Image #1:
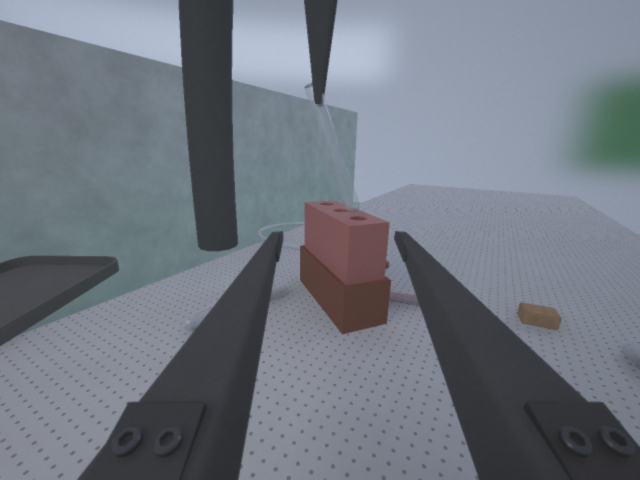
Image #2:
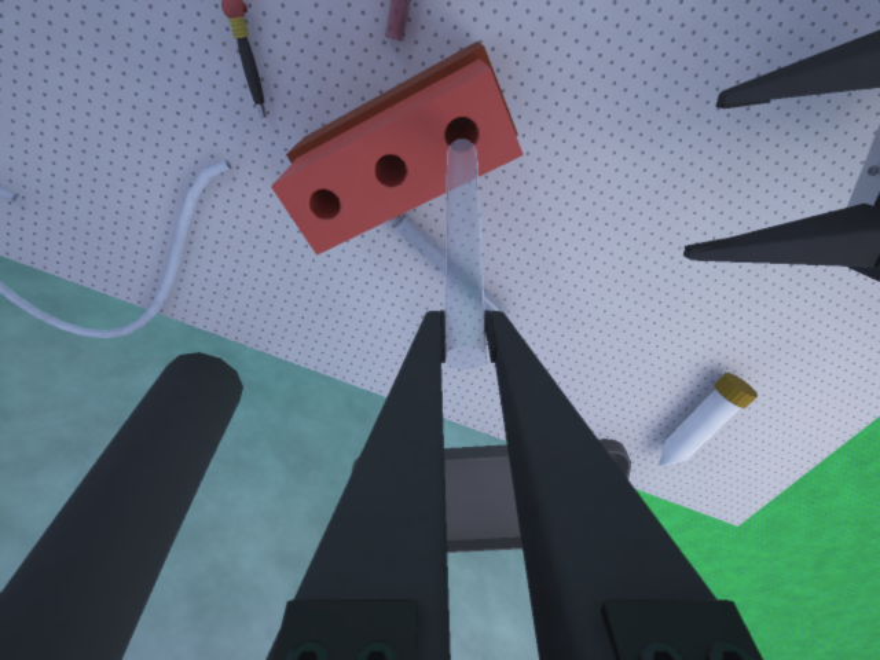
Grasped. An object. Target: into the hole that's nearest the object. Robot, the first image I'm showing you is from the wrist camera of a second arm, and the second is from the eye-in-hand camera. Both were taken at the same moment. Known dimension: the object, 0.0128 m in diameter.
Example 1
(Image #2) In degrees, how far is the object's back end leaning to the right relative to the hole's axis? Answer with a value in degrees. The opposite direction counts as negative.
-2
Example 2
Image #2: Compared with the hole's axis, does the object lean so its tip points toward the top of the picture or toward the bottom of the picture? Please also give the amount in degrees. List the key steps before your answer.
Tip at [461, 146]
50 mm back along its center line: [463, 226]
If it were straight, that would be at [469, 180]
The difference has a component of 49.2 px toward the bottom of the picture
At about 2.74 px/mm, that's 49.2 / 2.74 = 18.0 mm
Its back end leans asin(18.0 / 50) = 21° that way, so its tip points toward the top of the picture
Final answer: 21° up
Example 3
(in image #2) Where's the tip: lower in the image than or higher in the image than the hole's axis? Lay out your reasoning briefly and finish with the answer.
Tip at [461, 146], hole at [461, 135]
Gap along the axis ≈ 5.4 mm
Pushed straight in, it lands at [461, 143]
Its miss has a component of 8.9 px toward the bottom of the picture
Scale that way ≈ 2.4 px/mm
Offset = 8.9 / 2.4 = 3.7 mm
Final answer: Lower
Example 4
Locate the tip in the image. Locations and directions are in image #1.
[354, 212]
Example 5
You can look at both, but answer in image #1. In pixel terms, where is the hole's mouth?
[358, 218]
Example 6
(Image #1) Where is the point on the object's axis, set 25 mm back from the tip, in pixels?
[345, 184]
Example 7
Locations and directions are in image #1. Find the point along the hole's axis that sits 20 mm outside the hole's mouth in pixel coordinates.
[359, 195]
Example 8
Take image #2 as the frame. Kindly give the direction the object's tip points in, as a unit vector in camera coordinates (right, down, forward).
[0.03, -0.80, 0.60]
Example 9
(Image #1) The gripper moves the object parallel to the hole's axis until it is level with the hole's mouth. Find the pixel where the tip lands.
[354, 218]
